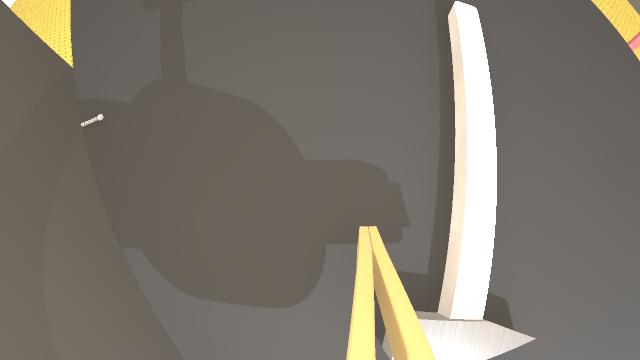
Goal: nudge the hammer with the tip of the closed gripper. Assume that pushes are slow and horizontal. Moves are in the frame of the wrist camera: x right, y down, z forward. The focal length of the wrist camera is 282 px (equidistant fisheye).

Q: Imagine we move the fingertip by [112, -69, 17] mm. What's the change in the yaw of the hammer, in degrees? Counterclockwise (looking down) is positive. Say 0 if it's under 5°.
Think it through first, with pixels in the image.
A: The push goes from [366, 237] to [515, 124].
In the image, it goes mostly right.
The center of mass is at [459, 305].
The push's line passes above the center of mass.
Pushing right, above the center of mass, turns it clockwise.
Answer: -25
